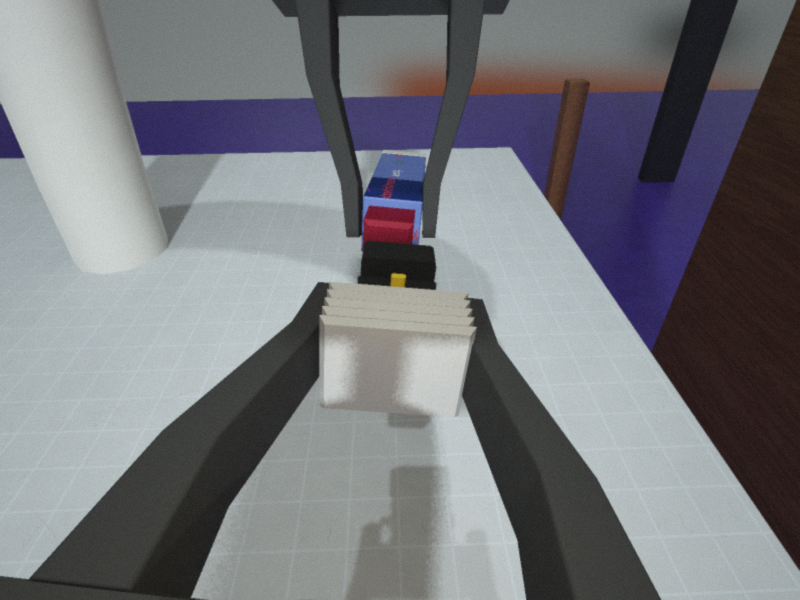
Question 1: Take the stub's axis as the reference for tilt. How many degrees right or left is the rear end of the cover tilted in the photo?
3.3° right.
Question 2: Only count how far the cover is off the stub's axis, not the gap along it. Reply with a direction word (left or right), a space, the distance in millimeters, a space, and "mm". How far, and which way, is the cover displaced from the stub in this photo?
right 5.8 mm
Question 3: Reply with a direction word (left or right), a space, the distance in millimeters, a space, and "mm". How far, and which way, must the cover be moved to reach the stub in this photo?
left 5.8 mm
